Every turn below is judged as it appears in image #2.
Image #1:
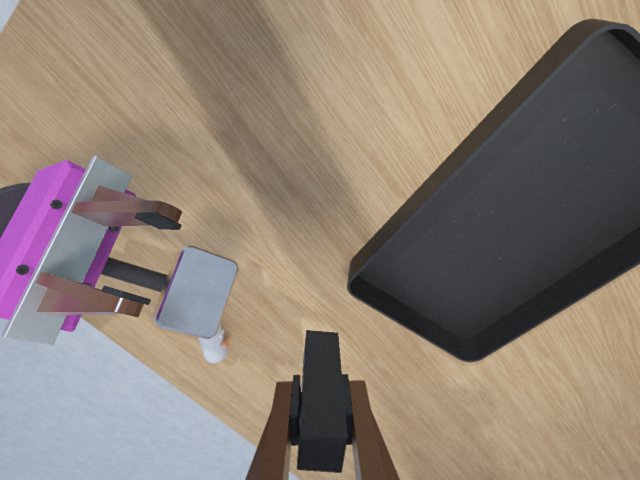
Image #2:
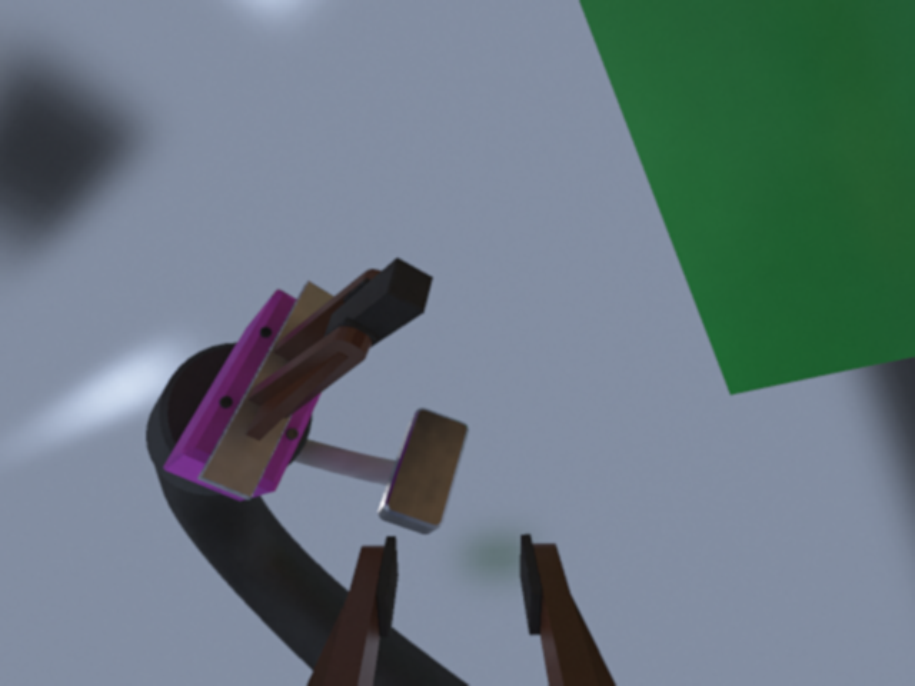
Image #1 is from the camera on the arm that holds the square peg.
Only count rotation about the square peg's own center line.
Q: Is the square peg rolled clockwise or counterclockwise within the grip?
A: Counterclockwise
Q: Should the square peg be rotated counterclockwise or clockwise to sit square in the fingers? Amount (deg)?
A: Clockwise, 6.4°
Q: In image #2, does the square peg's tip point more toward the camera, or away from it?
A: Toward
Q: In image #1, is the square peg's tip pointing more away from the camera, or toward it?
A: Away
